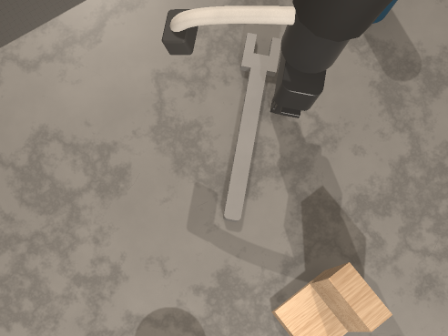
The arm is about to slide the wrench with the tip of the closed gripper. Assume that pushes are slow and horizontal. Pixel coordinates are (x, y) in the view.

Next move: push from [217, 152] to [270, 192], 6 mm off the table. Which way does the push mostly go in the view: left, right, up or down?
right

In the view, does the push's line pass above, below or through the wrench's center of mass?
Below it

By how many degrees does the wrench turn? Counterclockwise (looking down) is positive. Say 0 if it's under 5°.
21
